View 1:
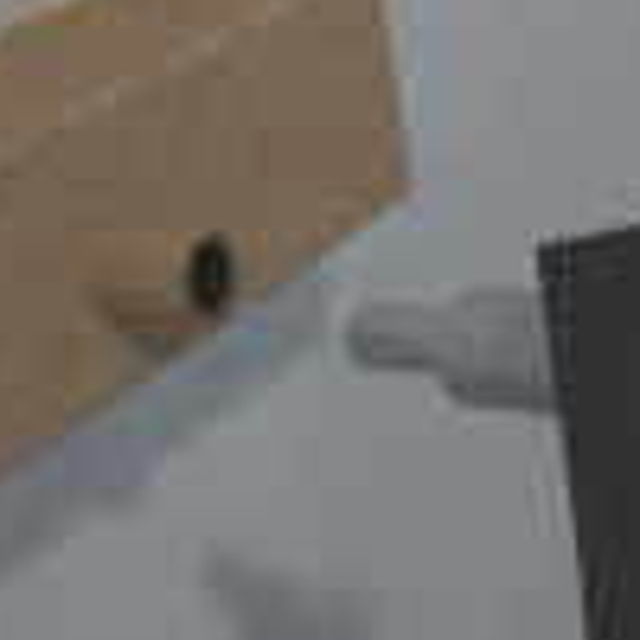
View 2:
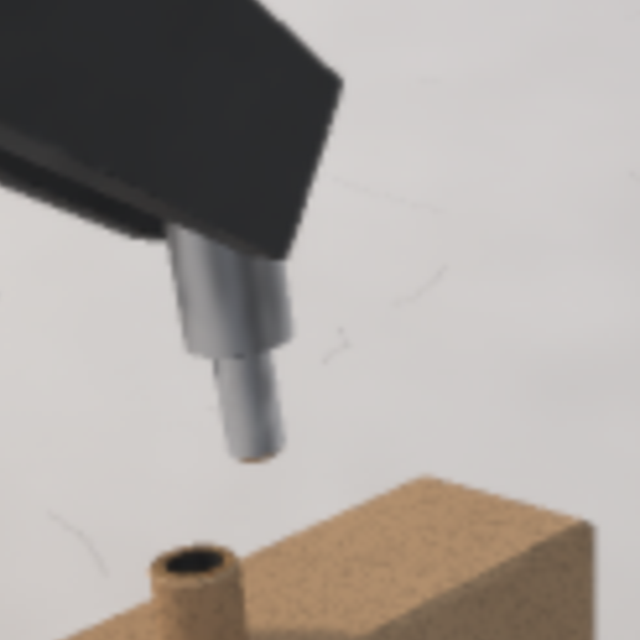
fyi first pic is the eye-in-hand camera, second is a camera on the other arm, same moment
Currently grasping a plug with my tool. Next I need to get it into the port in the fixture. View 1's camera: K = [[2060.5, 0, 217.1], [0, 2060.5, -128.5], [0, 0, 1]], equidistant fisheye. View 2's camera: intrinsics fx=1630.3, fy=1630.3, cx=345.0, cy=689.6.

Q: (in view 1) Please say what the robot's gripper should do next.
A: Tilt the plug's rear end 2.7 degrees to the far side, pivoting on its leading end. Move the plug 3.4 mm toward the top of the picture and 6.6 mm to the near side. Then push it straight in.
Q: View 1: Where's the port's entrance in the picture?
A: [209, 278]
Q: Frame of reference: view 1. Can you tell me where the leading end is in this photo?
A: [359, 333]
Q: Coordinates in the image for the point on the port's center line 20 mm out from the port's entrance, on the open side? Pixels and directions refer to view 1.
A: [418, 295]
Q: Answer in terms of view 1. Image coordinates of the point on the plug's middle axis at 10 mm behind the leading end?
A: [462, 344]
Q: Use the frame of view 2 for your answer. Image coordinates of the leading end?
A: [257, 454]
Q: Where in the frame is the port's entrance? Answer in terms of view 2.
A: [193, 562]
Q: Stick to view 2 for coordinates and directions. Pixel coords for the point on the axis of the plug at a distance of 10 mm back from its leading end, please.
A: [241, 350]
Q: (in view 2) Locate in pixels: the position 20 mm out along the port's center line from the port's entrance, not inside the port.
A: [167, 360]
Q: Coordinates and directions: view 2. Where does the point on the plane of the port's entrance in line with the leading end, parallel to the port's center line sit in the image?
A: [269, 562]
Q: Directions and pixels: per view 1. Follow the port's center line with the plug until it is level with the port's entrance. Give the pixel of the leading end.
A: [252, 323]
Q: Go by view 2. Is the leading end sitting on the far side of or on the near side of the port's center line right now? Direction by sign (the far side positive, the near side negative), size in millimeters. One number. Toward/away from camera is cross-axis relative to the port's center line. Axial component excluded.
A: -2.0
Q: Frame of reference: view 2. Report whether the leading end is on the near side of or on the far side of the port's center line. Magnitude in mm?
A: 2.0 mm to the near side
